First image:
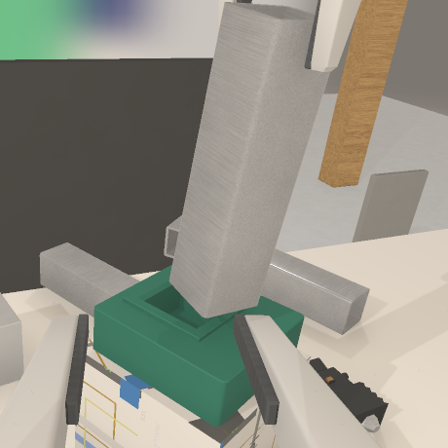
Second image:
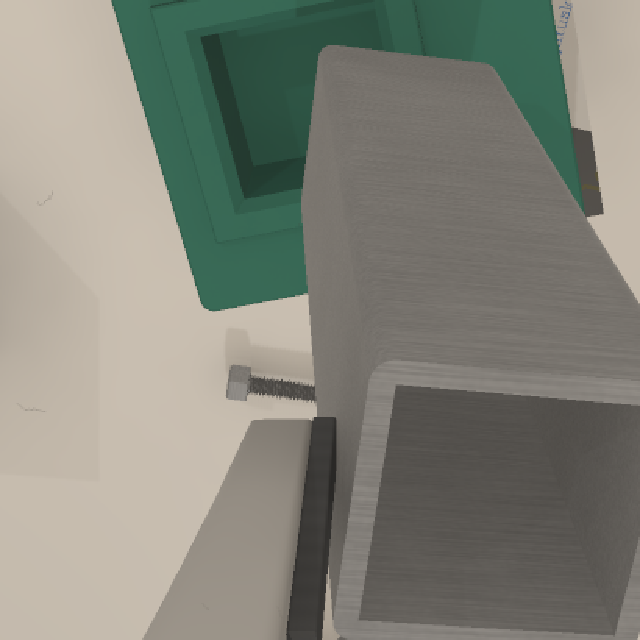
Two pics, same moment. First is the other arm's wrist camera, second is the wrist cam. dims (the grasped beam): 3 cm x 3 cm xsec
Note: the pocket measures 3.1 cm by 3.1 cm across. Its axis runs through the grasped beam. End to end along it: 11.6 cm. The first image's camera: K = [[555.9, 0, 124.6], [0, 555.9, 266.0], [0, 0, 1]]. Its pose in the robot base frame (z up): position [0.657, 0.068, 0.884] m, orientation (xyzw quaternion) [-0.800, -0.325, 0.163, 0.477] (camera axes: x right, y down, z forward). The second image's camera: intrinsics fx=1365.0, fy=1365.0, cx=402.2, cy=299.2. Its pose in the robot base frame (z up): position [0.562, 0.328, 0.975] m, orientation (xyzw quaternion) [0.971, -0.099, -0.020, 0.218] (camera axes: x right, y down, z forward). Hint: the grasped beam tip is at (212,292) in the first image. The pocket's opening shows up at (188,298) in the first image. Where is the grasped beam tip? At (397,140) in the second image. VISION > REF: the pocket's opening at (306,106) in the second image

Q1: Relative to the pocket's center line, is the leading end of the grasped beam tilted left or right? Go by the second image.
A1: left
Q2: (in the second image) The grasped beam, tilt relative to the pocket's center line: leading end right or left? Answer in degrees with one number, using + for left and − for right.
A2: 4.9
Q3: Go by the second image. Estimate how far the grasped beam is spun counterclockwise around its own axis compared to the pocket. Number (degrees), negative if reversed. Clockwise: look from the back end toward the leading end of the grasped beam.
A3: -19.9
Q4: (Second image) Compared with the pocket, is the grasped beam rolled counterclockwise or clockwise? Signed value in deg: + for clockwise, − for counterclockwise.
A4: 19.9
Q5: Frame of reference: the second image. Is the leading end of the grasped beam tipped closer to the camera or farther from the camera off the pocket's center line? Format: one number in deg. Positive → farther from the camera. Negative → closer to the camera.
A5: 1.8
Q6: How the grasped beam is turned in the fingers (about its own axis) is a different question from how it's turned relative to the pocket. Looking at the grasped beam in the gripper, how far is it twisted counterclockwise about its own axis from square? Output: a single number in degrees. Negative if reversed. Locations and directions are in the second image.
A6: -8.3
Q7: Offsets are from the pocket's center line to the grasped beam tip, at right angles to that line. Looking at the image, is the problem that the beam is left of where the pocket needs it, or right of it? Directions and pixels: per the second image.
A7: It's right of it.
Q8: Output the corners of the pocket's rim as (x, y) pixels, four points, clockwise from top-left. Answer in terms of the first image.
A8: (143,297), (182,275), (233,299), (195,325)
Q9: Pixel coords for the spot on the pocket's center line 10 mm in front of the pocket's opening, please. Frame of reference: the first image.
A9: (191,280)
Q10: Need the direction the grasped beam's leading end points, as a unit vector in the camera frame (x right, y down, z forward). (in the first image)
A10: [-0.12, 0.83, 0.54]
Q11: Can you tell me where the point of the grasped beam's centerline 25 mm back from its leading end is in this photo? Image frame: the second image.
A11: (412,189)
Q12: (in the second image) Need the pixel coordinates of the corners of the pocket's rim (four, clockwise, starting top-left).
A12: (198,39), (373,4), (408,170), (243,203)
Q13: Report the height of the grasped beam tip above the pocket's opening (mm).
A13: 13
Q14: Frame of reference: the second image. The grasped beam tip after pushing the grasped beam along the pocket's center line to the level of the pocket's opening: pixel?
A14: (397,117)
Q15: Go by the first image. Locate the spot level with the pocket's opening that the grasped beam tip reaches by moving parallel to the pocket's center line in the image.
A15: (209,316)
